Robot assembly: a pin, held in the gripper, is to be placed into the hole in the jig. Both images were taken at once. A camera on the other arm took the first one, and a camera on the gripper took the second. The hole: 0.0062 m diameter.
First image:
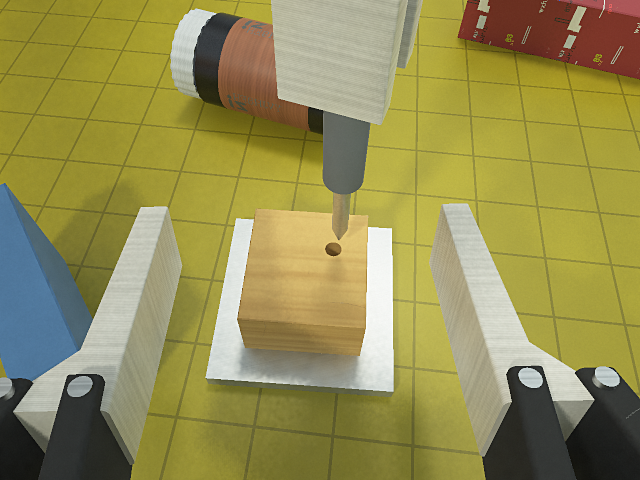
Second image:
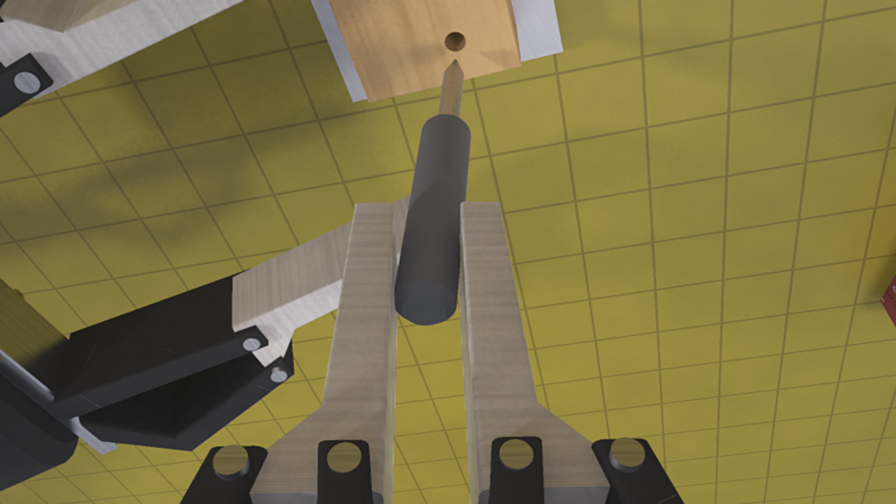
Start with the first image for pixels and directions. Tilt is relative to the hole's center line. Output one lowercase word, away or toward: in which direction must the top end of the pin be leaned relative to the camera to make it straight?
away
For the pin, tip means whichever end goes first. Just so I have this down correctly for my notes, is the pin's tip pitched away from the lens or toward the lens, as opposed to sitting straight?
Away
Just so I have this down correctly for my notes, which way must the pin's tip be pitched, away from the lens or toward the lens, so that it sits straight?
Toward
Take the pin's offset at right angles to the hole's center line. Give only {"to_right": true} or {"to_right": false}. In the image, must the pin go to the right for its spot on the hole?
{"to_right": false}
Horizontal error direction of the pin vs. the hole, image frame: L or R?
R
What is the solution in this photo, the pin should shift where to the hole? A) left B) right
A
